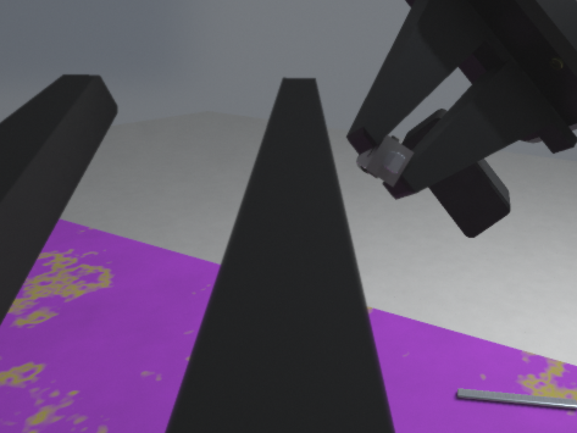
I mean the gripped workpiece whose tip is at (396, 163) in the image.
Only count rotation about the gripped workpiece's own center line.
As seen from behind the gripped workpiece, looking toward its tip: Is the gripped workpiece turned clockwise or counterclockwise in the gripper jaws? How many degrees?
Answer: Clockwise, 17.2°
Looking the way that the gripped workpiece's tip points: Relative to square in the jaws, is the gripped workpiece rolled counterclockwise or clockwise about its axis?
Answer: Clockwise
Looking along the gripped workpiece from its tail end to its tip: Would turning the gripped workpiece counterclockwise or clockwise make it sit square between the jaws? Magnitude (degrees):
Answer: Counterclockwise, 17.2°
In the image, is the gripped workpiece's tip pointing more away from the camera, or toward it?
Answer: Toward
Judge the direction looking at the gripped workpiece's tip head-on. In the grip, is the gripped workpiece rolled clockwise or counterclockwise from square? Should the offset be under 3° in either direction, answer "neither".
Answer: Counterclockwise
